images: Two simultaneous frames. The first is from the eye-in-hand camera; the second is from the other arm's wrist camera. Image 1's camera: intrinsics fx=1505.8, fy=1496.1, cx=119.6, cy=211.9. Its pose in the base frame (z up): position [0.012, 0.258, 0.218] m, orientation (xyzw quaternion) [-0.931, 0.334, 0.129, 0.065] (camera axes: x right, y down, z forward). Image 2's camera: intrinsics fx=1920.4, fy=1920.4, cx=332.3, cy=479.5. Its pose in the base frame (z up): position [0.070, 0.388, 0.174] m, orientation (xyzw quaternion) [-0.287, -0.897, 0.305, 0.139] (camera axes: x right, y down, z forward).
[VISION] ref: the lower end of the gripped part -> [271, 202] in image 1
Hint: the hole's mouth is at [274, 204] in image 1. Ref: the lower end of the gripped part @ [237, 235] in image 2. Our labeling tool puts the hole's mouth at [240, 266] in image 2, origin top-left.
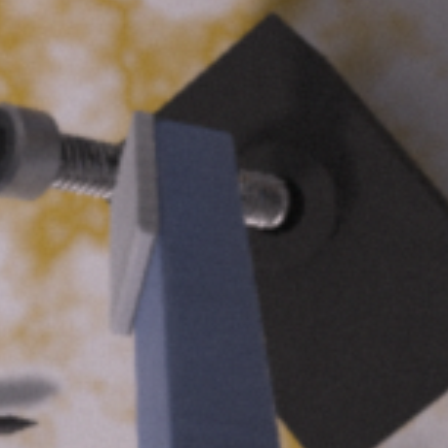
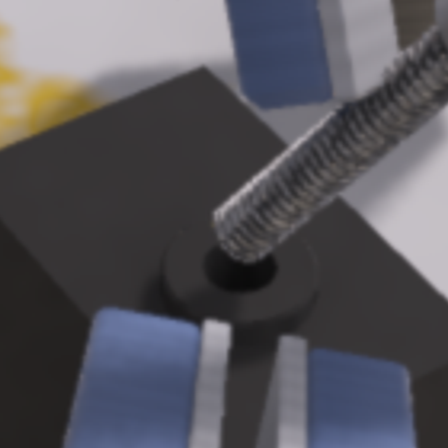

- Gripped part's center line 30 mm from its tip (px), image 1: [65, 162]
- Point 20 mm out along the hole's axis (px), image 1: [239, 197]
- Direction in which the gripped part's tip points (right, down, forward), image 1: [0.76, 0.13, 0.63]
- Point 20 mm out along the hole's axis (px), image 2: [248, 102]
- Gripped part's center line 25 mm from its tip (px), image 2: [407, 93]
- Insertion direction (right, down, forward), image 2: [-0.07, 0.63, 0.78]
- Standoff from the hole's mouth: 4.1 mm
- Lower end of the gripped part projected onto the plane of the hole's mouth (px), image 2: [236, 266]
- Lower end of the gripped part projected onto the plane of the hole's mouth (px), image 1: [277, 204]
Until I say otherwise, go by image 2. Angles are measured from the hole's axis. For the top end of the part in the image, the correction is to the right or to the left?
left
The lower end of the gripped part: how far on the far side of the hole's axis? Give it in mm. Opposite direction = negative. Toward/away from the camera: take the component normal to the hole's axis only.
-0.1
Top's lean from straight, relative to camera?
9° toward the camera.
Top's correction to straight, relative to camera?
9° away from the camera.
